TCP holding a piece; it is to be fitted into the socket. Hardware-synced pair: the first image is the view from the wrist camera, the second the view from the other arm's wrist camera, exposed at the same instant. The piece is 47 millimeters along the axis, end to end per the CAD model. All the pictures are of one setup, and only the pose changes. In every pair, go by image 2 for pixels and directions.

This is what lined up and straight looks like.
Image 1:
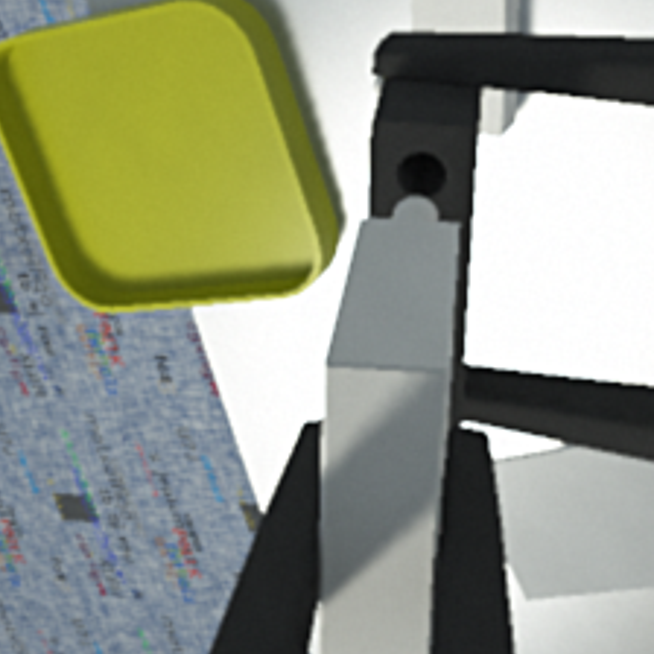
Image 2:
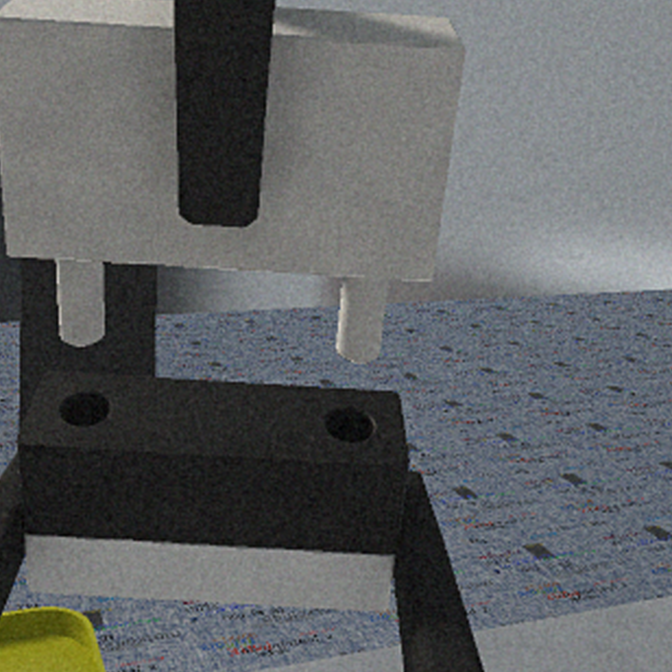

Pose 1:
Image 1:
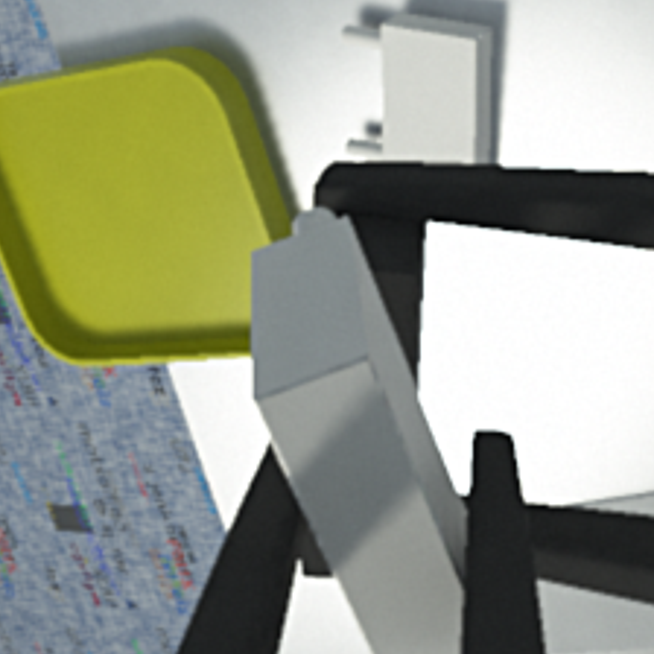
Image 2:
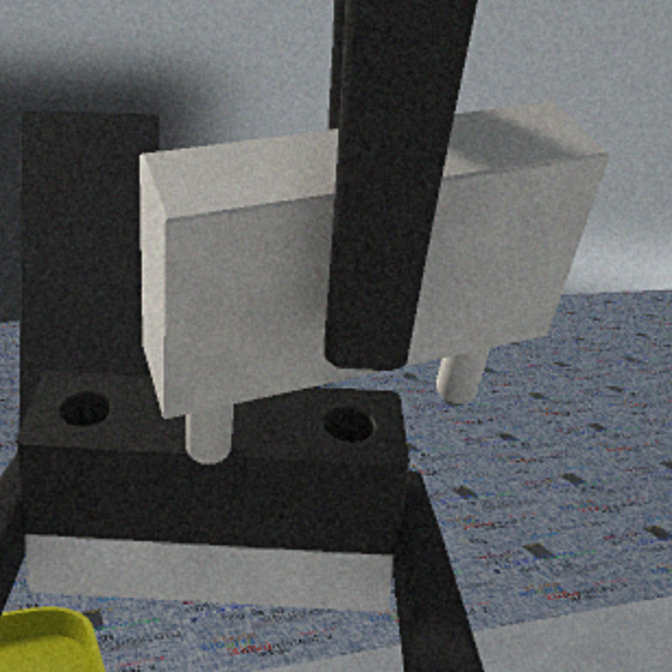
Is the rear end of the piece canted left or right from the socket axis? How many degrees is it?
Right, 2 degrees
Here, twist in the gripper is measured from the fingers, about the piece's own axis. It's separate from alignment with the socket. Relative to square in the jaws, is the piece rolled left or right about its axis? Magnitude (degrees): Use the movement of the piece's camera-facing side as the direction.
Right, 21 degrees
